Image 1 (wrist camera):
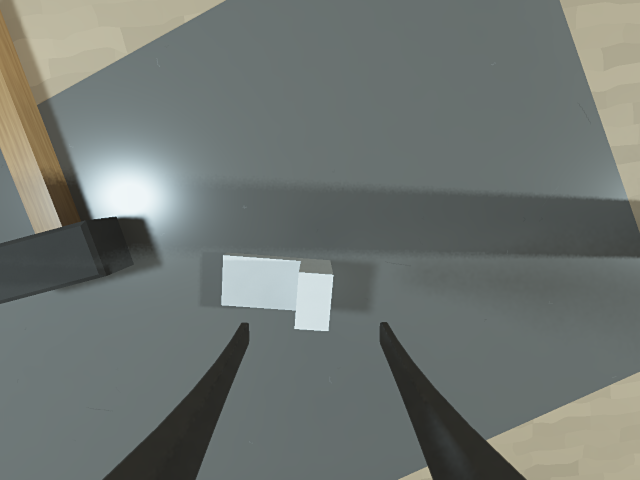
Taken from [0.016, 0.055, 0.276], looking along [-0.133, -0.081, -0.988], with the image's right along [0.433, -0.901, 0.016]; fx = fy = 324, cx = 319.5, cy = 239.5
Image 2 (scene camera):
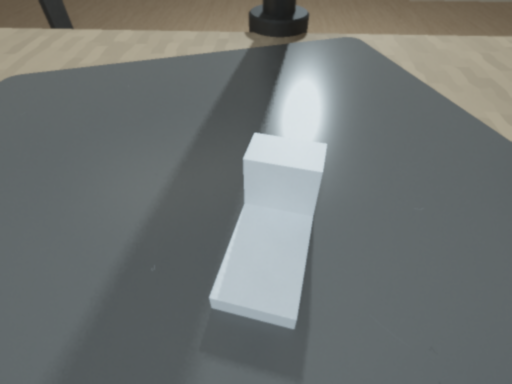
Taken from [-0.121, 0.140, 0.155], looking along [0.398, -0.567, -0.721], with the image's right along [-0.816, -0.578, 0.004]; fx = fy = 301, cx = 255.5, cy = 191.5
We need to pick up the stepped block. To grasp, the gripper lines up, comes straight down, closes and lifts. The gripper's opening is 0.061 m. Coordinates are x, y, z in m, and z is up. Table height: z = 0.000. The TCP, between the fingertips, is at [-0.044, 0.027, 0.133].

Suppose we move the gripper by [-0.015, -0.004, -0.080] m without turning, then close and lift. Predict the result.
The fingers miss it, and close on air.

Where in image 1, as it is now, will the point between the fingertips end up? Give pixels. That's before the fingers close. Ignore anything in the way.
[310, 303]
